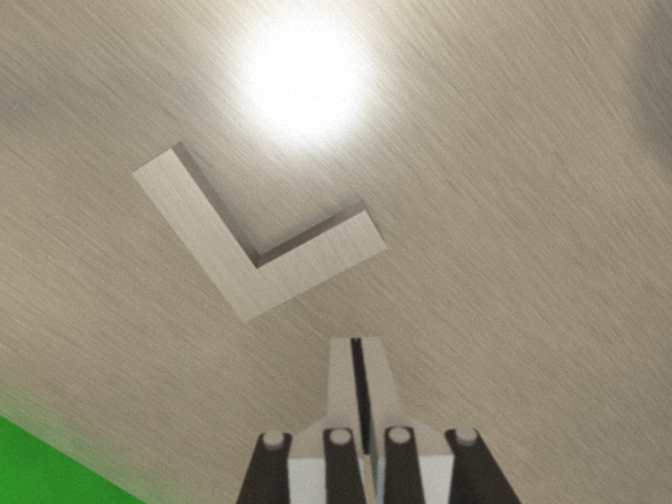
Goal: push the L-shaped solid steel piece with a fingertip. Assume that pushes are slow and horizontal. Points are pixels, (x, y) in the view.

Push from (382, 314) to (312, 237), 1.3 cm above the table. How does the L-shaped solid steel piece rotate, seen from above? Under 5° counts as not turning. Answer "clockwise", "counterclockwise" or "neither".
counterclockwise
